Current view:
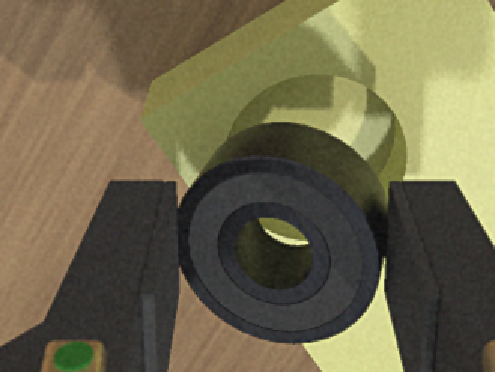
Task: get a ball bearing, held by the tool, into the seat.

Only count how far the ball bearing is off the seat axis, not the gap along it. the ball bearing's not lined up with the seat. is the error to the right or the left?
to the left

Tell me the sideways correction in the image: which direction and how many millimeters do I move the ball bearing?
Right, 6 mm

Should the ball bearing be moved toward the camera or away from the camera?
toward the camera
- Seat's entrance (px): [315, 160]
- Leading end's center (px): [291, 212]
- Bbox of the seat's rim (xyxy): [224, 74, 406, 241]
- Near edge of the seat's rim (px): [304, 75]
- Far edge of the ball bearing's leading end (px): [304, 297]
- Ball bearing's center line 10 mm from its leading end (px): [278, 242]
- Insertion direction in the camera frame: [-0.01, -0.28, 0.96]
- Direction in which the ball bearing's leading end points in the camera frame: [0.27, -0.29, 0.92]
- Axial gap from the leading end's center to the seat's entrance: 16 mm
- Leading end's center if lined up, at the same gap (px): [322, 200]
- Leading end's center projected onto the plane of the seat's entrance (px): [287, 171]
